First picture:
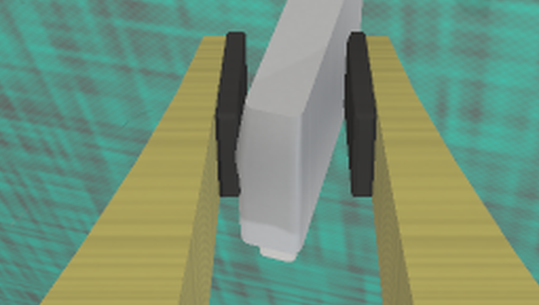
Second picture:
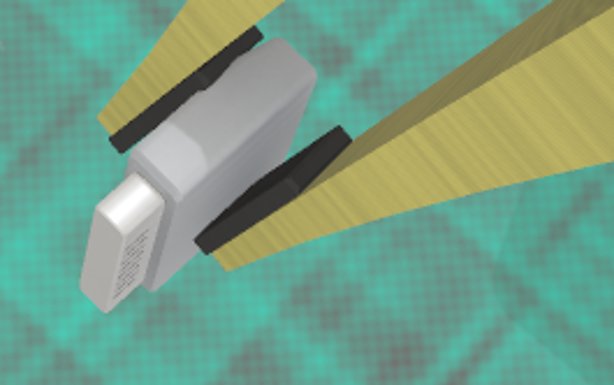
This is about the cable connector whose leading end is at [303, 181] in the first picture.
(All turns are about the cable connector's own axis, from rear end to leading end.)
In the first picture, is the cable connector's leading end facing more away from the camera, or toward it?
Away
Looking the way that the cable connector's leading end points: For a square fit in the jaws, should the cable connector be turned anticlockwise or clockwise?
Anticlockwise
